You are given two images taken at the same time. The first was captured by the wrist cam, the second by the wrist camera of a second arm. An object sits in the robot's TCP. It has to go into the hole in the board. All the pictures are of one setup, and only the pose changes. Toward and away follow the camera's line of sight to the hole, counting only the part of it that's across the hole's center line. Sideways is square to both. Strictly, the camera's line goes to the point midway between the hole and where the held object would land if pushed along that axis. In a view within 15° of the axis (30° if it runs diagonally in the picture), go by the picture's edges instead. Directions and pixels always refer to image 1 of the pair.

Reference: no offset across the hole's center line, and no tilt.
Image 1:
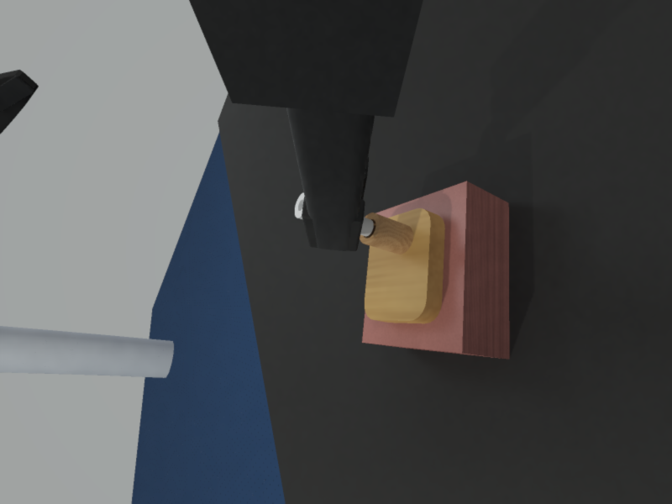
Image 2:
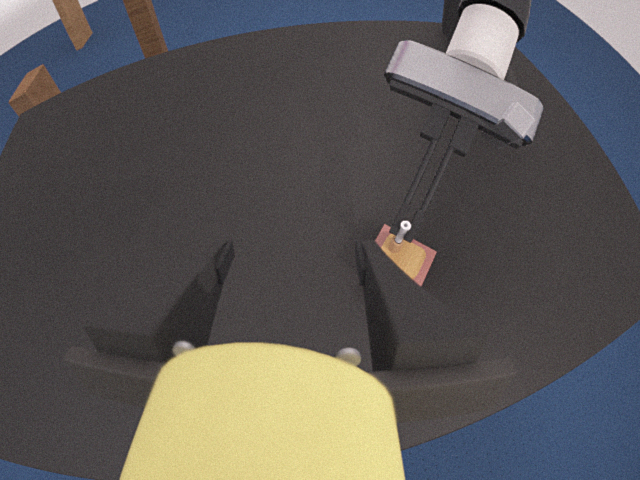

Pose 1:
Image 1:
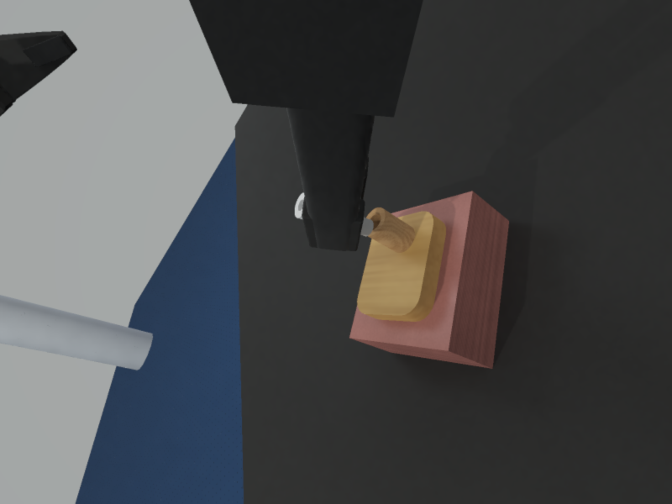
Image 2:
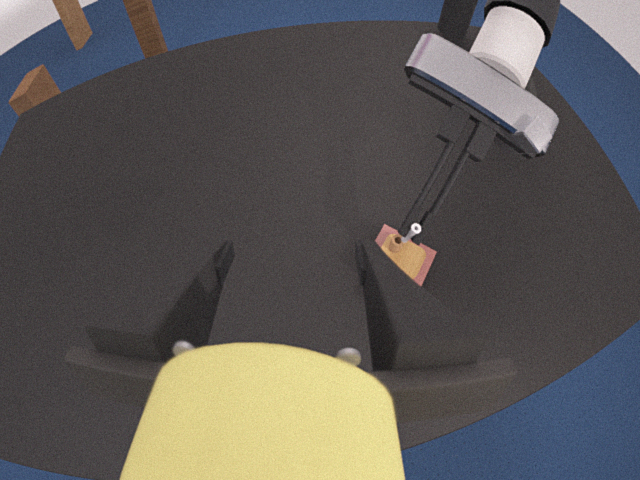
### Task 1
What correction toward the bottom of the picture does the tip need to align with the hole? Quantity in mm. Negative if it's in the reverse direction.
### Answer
-3.1

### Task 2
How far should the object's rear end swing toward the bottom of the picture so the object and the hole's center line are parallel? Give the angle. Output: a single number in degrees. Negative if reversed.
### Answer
-9

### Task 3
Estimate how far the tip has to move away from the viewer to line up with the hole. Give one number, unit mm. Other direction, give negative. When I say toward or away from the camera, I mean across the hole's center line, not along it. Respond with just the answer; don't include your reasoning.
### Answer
+3.8
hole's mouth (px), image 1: (373, 221)
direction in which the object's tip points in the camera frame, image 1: [0.82, 0.23, 0.52]

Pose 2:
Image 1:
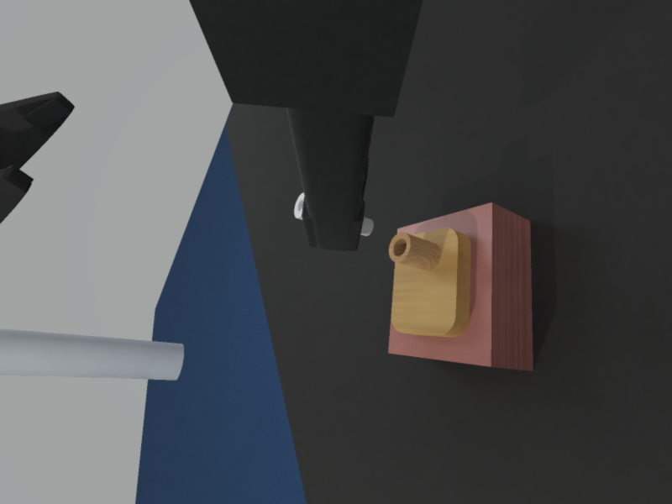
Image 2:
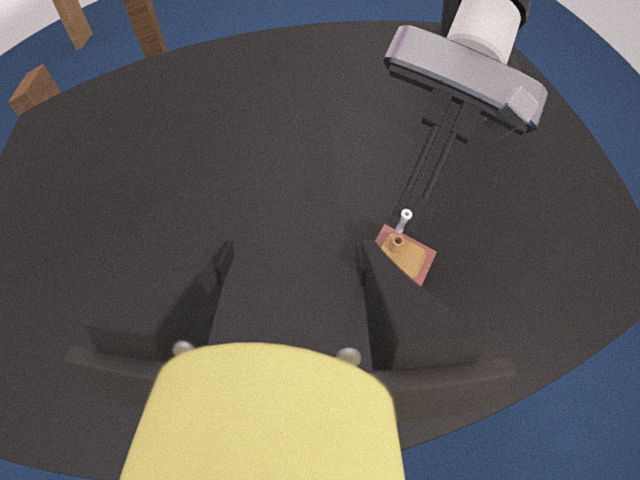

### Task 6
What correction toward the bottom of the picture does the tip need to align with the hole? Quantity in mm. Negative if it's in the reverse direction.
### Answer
+3.2

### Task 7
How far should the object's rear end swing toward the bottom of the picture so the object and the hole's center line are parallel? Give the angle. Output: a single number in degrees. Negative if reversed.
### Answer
0

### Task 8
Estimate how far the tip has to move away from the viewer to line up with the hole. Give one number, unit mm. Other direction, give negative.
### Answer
-1.0
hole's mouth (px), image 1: (399, 247)
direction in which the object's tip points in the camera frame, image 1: [0.83, 0.22, 0.51]

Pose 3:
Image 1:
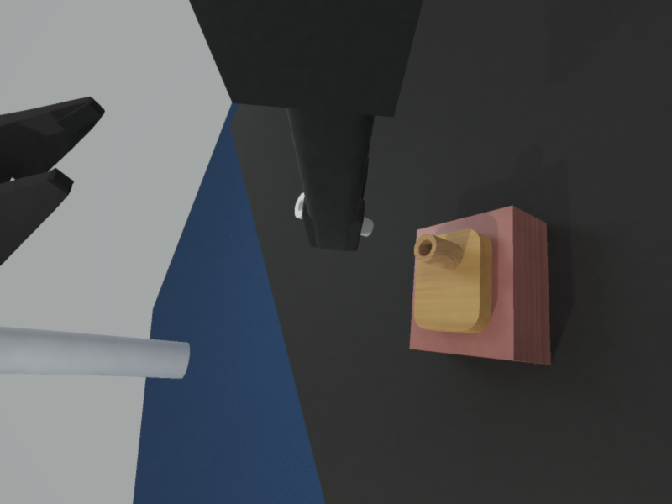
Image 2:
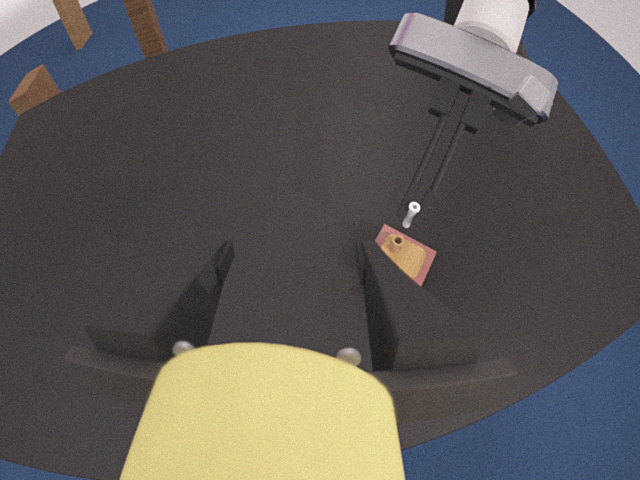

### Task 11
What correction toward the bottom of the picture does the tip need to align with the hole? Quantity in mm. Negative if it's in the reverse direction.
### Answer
0.0

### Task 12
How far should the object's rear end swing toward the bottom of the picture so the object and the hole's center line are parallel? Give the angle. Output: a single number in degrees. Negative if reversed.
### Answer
0

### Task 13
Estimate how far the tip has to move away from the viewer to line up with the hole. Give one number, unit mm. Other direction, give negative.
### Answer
-0.3
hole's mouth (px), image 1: (424, 247)
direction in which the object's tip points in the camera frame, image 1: [0.82, 0.23, 0.52]
